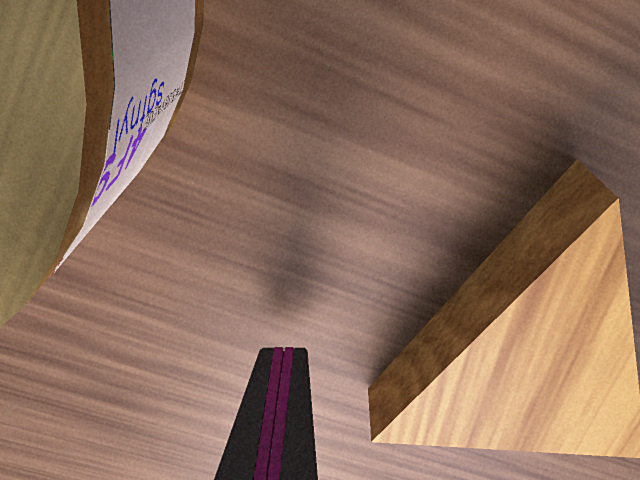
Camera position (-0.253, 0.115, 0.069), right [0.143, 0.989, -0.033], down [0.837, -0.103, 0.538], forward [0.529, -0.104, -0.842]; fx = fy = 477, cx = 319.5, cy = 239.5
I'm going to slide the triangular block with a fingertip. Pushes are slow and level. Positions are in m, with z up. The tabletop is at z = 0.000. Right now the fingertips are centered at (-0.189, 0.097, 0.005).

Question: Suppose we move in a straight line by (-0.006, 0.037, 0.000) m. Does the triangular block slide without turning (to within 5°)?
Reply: No
